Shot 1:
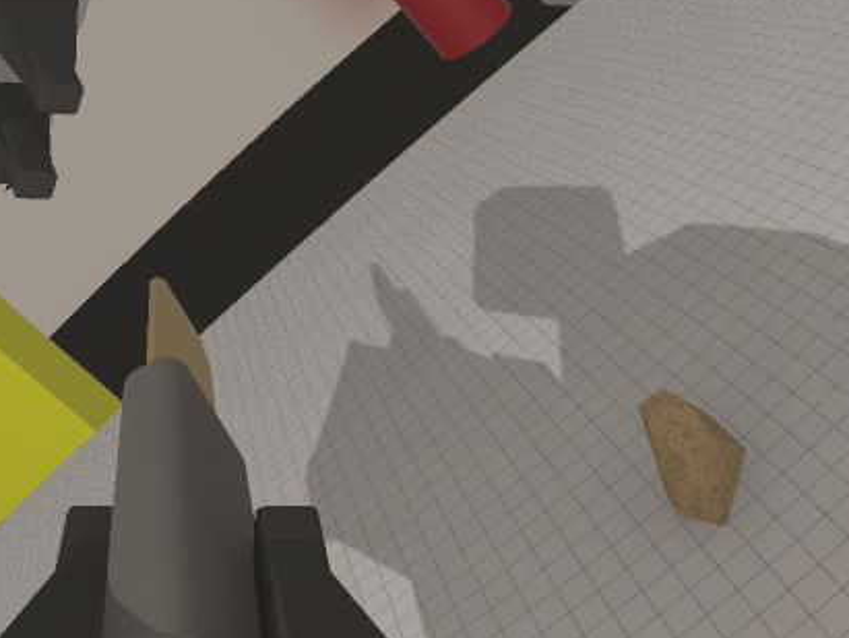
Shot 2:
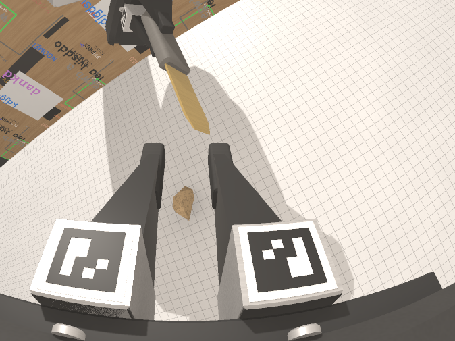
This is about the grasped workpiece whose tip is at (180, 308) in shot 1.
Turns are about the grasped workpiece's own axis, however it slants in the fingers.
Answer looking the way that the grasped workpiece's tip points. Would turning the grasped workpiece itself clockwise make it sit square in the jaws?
yes

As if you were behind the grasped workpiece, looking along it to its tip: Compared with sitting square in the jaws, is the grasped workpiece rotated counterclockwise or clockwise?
counterclockwise

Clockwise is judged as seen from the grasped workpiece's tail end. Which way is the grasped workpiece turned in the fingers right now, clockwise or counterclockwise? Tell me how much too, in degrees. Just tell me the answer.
counterclockwise, 29.0°

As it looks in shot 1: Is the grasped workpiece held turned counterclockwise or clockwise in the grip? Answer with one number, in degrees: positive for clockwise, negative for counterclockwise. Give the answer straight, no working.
-29.0
